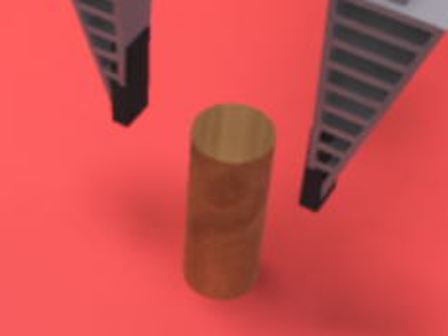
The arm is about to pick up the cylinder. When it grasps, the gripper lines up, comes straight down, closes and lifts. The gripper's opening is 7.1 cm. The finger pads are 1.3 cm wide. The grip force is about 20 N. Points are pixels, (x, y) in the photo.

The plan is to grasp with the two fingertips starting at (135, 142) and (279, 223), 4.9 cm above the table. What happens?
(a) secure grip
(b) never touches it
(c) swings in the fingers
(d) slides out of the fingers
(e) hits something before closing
a
